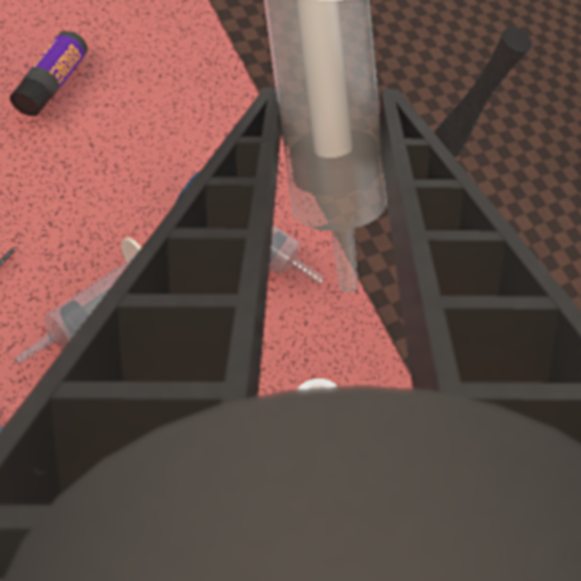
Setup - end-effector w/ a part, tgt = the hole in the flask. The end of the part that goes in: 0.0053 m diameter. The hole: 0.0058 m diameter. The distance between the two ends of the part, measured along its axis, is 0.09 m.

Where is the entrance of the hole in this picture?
[317, 393]
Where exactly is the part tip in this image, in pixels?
[348, 287]
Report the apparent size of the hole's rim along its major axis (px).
25 px
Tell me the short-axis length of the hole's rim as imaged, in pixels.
18 px
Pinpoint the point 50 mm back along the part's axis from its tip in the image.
[326, 84]
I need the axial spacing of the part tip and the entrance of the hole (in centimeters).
2.73 cm
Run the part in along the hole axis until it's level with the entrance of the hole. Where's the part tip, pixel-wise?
[352, 384]
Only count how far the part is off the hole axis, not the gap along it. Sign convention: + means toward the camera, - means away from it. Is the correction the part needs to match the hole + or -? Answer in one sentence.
The correction is +.
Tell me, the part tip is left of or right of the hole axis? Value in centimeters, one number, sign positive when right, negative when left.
0.82
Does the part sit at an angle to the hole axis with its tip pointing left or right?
right
